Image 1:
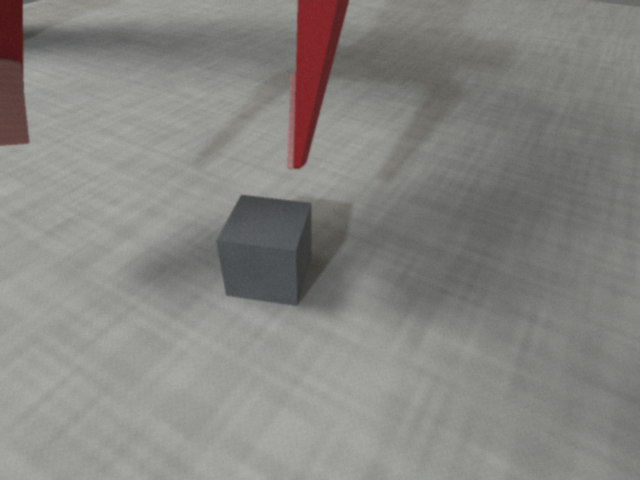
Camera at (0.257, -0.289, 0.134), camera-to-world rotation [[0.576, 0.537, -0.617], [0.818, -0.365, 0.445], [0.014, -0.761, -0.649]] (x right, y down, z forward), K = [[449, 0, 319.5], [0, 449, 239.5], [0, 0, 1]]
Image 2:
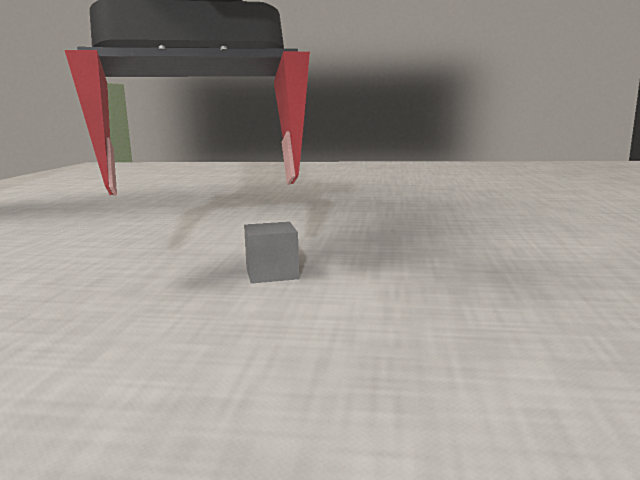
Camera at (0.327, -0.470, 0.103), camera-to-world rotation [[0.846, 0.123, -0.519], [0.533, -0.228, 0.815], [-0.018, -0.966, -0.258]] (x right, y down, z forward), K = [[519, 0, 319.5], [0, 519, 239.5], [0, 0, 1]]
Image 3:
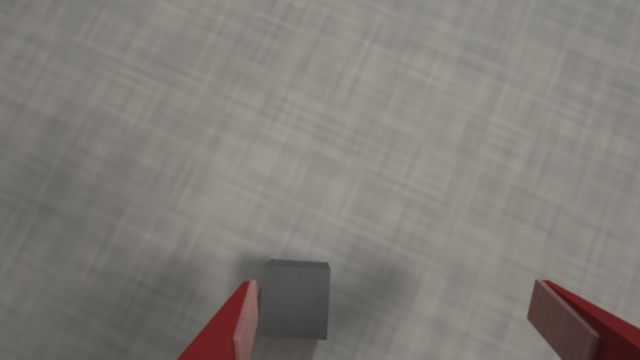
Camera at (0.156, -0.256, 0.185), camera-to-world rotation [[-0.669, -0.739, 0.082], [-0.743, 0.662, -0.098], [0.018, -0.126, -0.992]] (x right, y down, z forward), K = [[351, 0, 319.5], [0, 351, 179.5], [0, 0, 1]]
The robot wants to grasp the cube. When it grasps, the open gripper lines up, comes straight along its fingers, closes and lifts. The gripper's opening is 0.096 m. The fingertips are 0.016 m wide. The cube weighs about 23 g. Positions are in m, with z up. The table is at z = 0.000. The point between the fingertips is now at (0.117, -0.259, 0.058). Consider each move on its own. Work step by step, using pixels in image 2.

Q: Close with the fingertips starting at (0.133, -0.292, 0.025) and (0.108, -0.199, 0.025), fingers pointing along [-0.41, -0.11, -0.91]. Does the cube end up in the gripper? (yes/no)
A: Open fingertips: (189, 262) and (262, 221)
Their height above the table: 0.025 m
Way in: clear.
The fingers overlap it by 0.009 m from their tips.
They meet a corner or a slope.
That's too steep for friction to hold.
Answer: no

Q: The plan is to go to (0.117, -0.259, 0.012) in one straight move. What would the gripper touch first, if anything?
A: Path of the gripper's tip: (206, 186) to (212, 265)
Height above the table: 0.058 m to 0.012 m
After 0.026 m, a finger hits the cube at (289, 227).
Answer: The cube
